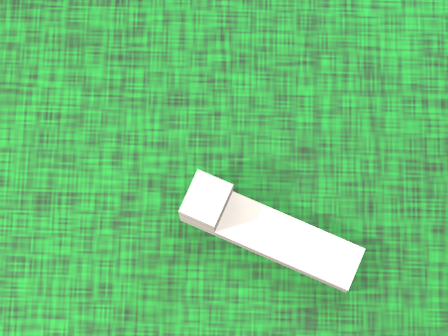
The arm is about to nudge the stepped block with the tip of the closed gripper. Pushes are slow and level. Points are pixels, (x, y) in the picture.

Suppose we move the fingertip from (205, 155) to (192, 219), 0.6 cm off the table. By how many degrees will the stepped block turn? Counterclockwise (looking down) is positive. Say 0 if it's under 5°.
25
